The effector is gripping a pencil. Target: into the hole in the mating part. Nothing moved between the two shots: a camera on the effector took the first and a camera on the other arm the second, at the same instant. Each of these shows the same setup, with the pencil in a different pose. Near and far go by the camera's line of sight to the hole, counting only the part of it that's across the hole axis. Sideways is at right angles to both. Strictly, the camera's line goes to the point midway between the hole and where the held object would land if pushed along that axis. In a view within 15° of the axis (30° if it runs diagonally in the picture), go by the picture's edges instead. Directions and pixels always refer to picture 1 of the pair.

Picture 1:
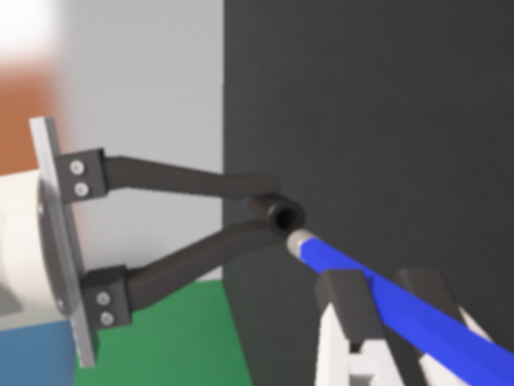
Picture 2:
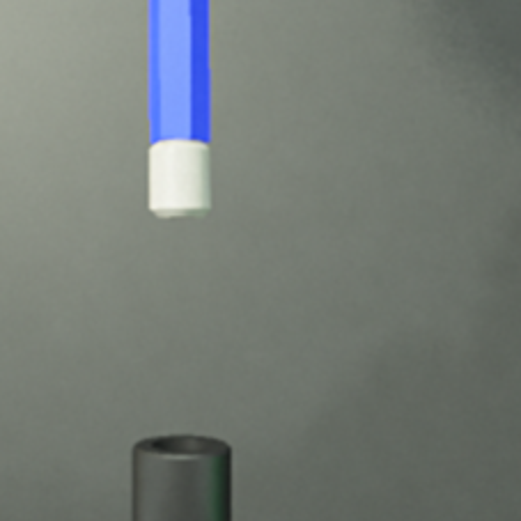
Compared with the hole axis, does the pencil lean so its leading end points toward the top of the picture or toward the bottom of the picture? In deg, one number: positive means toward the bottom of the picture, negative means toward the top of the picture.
1

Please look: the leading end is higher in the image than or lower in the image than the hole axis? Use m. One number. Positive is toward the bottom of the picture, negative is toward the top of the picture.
0.001
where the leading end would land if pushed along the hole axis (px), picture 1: (271, 221)
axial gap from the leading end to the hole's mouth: 0.029 m

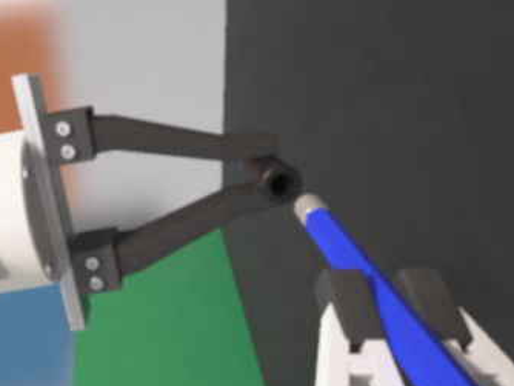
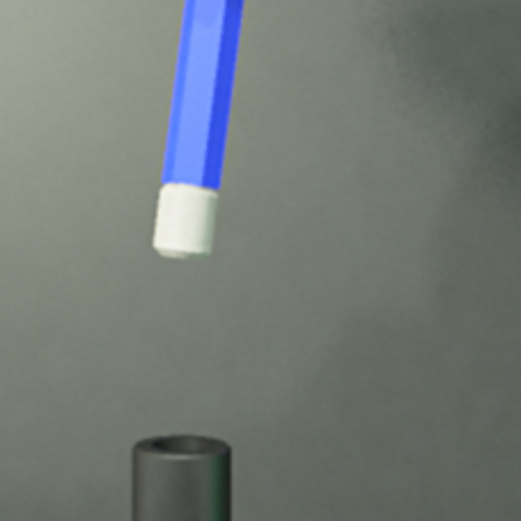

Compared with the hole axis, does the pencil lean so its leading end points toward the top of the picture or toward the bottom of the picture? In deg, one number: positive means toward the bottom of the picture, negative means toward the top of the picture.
-7

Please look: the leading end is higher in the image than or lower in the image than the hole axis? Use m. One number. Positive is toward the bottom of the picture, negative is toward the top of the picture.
0.000
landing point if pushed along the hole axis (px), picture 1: (282, 184)
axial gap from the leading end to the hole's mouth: 0.024 m

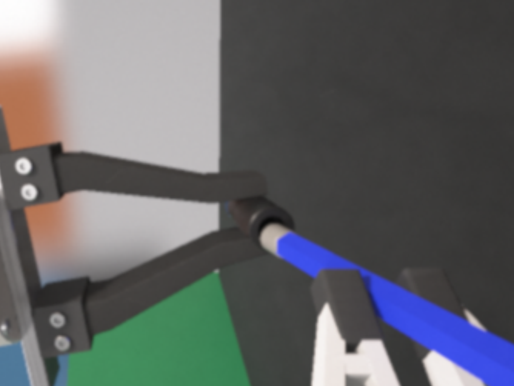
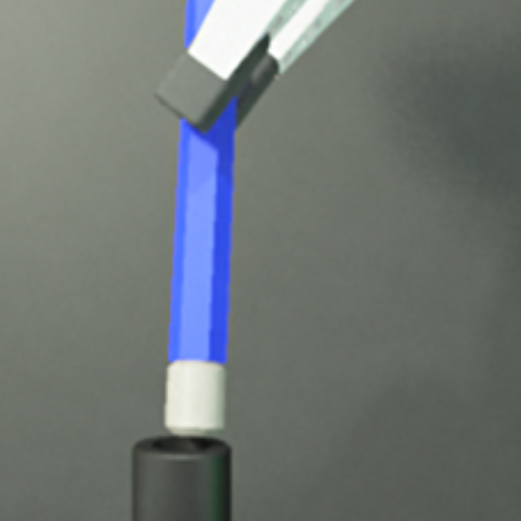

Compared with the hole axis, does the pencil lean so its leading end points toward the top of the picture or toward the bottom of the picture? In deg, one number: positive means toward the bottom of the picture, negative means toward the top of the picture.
-1

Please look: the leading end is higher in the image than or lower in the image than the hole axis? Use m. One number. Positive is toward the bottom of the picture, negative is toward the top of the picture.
0.002
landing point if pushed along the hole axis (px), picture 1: (270, 235)
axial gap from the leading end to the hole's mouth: 0.001 m

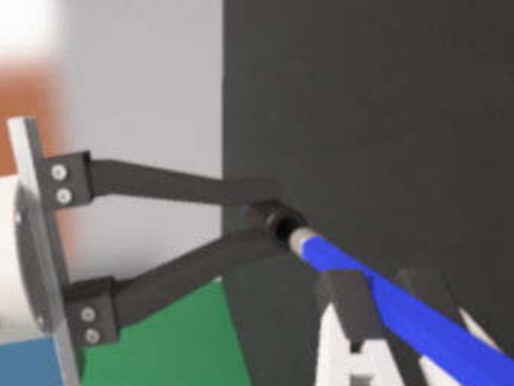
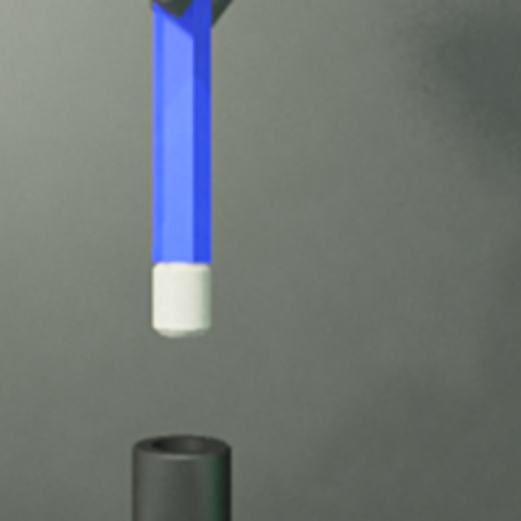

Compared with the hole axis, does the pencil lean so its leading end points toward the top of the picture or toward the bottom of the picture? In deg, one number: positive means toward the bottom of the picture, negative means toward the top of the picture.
0

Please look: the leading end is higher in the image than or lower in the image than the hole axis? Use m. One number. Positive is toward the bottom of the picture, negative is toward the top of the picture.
0.000
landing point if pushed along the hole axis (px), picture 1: (287, 229)
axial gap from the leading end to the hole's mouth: 0.014 m

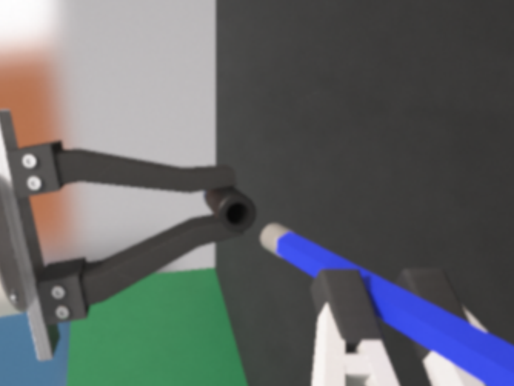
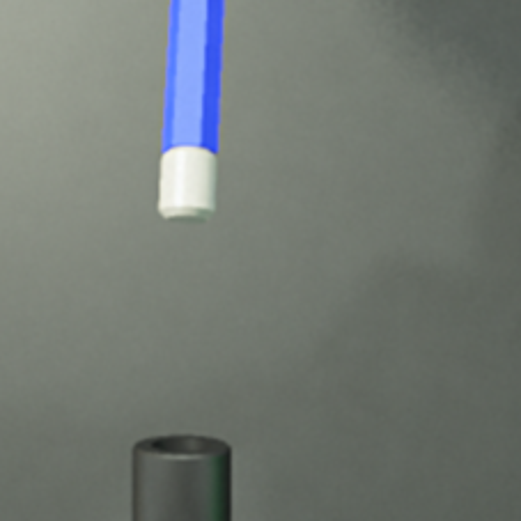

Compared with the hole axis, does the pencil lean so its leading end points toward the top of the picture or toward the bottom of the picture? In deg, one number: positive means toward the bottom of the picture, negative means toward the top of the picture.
-1

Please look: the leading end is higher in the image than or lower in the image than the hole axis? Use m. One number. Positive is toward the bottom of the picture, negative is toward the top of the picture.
0.000
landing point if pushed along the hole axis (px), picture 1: (248, 213)
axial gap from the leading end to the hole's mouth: 0.029 m

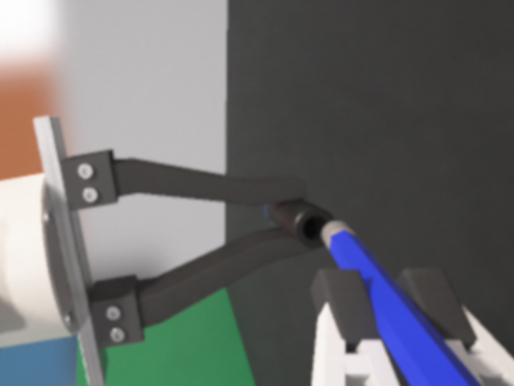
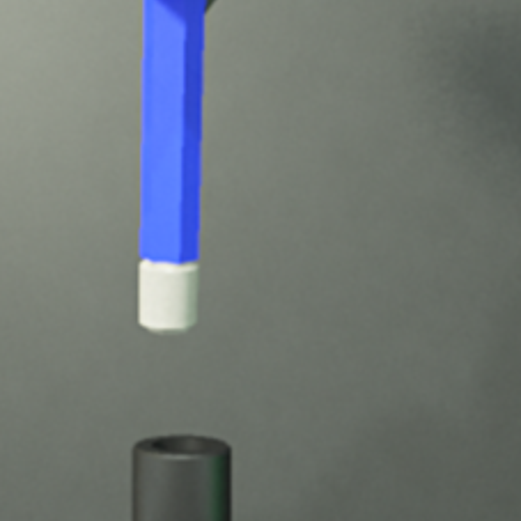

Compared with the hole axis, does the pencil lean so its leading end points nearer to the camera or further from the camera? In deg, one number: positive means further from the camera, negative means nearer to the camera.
8
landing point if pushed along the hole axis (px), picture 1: (316, 222)
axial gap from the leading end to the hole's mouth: 0.015 m
